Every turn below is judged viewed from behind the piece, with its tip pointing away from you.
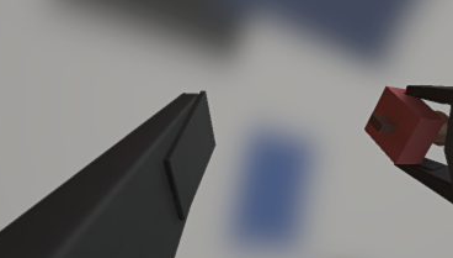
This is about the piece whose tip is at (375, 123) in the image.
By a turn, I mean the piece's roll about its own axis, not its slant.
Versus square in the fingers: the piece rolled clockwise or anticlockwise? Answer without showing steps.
Anticlockwise
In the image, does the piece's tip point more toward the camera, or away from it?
Toward
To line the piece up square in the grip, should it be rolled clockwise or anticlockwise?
Clockwise
